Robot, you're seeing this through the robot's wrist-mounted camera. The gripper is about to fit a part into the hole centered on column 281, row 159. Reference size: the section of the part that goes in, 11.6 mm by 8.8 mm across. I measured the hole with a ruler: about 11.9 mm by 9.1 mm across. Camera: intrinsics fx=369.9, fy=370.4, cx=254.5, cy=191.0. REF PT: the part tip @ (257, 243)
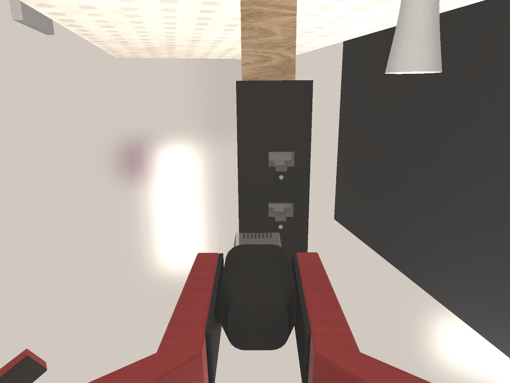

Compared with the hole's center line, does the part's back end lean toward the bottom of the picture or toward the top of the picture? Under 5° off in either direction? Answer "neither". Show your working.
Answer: Leading end at (257, 243)
30 mm back along its center line: (257, 307)
If it were straight, that would be at (257, 307)
The difference has a component of 0.0 px toward the bottom of the picture
At about 4.65 px/mm, that's 0.0 / 4.65 = 0.0 mm
Its back end leans asin(0.0 / 30) = 0° that way
=> neither

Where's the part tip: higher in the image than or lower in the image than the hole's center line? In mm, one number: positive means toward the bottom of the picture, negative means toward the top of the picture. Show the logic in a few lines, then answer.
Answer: Leading end at (257, 243), hole at (281, 159)
Gap along the axis ≈ 76.3 mm
Pushed straight in, it lands at (257, 178)
Its miss has a component of 19.4 px toward the bottom of the picture
Scale that way ≈ 2.12 px/mm
Offset = 19.4 / 2.12 = 9.2 mm
=> +9.2

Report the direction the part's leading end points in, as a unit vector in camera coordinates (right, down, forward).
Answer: [0.00, -0.26, 0.96]

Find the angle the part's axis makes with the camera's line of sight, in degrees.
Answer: 23°

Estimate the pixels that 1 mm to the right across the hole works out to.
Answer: 2.2

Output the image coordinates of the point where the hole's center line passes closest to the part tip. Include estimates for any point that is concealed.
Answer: (300, 211)

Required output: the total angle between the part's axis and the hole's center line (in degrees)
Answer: 0°

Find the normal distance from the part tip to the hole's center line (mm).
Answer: 14.4 mm
